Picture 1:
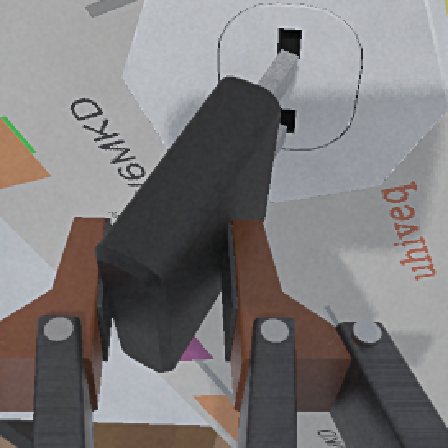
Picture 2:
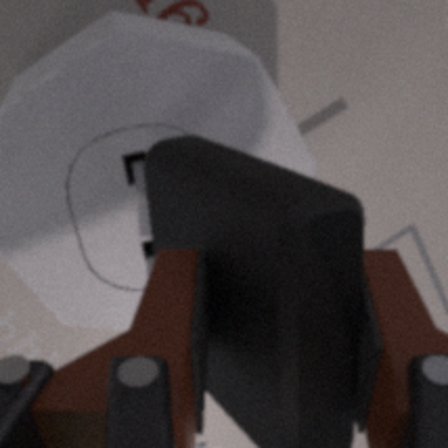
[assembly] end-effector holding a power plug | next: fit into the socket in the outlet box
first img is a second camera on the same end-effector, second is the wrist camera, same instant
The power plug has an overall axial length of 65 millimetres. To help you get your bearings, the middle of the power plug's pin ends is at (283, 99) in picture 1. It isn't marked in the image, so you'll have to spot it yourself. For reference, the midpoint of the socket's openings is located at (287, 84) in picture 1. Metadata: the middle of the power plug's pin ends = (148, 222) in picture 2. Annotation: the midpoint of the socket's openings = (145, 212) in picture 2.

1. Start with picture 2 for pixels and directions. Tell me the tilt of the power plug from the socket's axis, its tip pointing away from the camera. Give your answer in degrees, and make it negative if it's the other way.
+5

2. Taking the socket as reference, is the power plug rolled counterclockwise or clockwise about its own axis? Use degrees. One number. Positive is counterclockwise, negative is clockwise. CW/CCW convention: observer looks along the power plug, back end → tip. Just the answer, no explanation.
-6

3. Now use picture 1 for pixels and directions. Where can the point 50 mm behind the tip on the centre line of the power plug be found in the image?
(174, 263)

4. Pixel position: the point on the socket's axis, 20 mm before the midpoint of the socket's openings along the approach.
(274, 141)

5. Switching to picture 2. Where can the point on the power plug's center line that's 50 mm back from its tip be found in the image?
(270, 314)

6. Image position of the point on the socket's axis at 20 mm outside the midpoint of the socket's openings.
(155, 254)

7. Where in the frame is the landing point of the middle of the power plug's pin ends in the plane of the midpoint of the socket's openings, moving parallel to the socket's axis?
(145, 212)

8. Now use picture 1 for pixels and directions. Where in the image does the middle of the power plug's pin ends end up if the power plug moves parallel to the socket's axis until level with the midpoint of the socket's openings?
(286, 84)
